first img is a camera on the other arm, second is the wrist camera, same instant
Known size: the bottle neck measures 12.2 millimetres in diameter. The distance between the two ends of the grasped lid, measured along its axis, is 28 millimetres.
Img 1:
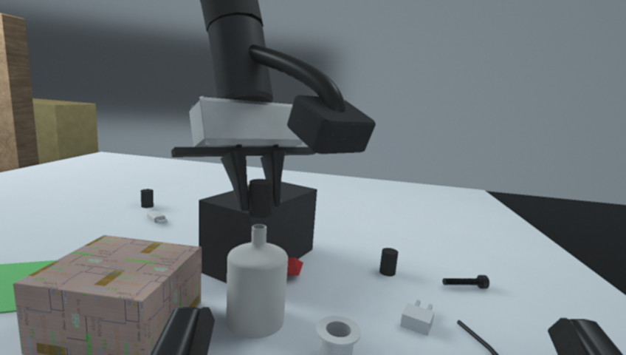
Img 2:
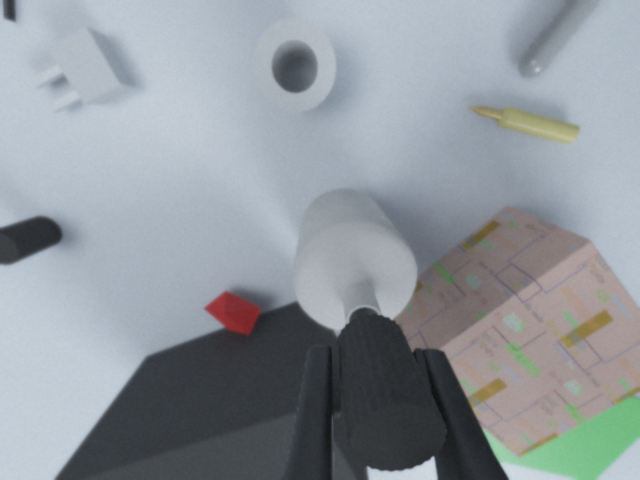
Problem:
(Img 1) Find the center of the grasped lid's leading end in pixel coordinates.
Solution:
x=260, y=214
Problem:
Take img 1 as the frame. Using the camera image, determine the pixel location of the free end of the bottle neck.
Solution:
x=259, y=226
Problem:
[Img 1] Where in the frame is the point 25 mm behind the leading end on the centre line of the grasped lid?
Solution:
x=261, y=185
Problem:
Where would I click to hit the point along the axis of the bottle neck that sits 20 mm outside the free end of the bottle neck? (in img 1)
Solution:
x=260, y=204
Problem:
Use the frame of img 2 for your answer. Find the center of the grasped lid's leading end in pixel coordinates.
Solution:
x=370, y=342
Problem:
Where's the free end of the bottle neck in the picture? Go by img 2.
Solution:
x=364, y=320
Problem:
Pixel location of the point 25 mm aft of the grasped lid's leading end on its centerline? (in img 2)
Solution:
x=393, y=425
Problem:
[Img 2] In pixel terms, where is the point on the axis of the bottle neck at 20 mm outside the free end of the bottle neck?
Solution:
x=375, y=367
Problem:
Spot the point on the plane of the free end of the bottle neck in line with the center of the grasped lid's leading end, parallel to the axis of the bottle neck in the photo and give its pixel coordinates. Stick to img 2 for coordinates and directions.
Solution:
x=364, y=318
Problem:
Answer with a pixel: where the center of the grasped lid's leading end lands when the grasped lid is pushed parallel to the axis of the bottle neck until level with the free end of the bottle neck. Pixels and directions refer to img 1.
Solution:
x=259, y=227
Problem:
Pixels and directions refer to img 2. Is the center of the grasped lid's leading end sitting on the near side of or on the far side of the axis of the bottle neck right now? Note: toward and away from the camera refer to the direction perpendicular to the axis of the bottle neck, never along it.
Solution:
Near side
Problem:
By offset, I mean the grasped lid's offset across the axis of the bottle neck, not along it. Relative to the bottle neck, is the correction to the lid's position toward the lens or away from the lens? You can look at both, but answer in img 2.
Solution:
Away from the lens
